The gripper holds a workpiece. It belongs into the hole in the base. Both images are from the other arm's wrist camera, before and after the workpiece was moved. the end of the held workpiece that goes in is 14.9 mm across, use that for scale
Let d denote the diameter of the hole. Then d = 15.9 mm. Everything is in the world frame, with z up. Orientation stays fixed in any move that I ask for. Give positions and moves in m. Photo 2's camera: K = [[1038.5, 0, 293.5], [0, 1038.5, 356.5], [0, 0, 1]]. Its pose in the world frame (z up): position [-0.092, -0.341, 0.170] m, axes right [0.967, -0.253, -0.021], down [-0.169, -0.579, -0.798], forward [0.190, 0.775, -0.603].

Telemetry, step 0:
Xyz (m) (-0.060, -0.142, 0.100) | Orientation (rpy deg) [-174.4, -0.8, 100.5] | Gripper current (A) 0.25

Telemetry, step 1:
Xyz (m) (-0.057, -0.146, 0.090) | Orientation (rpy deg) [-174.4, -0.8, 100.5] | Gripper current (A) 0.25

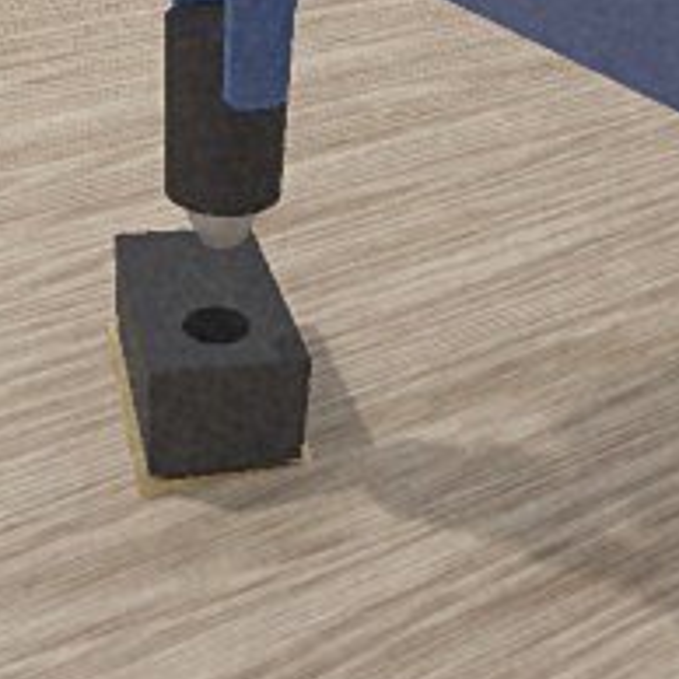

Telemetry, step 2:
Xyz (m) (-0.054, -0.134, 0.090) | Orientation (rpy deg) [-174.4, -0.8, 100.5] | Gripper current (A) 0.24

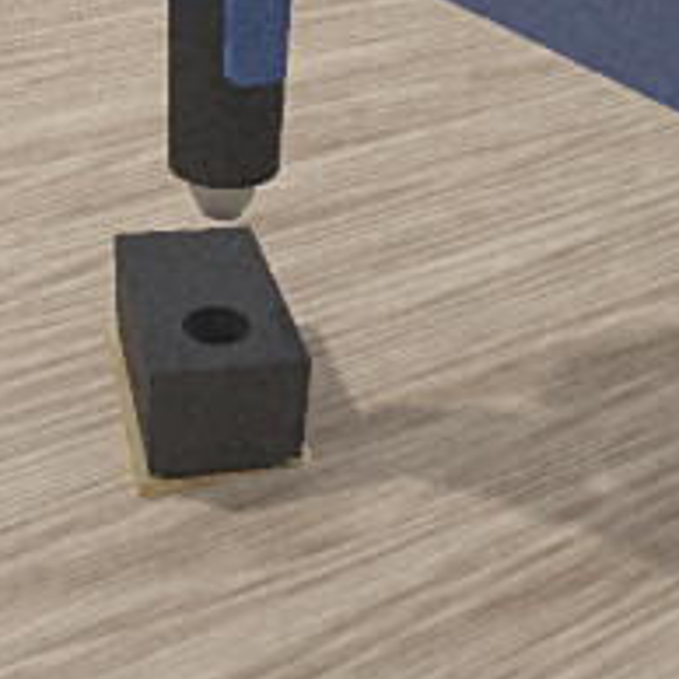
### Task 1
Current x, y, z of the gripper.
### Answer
(-0.054, -0.134, 0.090)
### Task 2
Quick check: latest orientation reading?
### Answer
[-174.4, -0.8, 100.5]
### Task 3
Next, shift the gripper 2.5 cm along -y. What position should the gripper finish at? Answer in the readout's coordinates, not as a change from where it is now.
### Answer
(-0.054, -0.159, 0.090)
